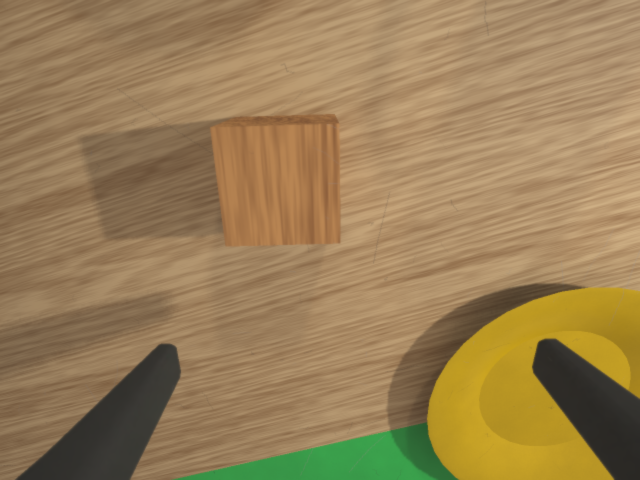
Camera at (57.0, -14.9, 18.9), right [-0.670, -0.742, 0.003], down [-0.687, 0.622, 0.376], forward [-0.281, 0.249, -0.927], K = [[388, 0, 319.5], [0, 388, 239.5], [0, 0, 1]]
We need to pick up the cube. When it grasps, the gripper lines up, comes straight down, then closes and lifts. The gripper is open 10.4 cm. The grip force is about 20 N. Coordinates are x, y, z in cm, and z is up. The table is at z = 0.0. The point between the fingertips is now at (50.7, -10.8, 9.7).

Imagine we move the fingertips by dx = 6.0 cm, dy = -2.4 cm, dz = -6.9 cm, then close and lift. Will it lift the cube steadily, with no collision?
Yes

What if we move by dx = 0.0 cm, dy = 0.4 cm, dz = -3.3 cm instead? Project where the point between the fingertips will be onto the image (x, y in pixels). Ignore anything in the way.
(341, 304)

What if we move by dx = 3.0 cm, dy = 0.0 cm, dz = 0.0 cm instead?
(285, 291)

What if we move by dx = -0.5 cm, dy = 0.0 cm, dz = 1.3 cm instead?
(372, 400)

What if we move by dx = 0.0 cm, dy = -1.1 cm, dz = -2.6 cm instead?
(373, 291)
